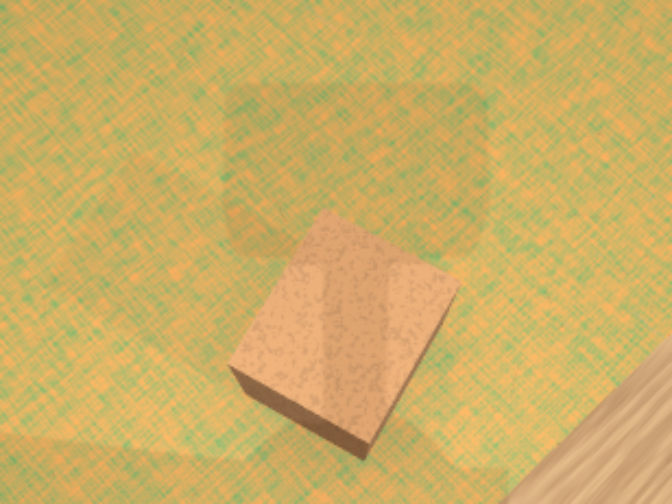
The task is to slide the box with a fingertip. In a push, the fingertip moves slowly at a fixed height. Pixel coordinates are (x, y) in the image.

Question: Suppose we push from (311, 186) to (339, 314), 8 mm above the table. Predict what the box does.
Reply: It slides along with almost no turn.

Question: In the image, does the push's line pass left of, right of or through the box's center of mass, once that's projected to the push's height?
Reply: Through it

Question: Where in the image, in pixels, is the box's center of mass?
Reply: (345, 342)

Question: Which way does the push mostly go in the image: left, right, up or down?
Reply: down
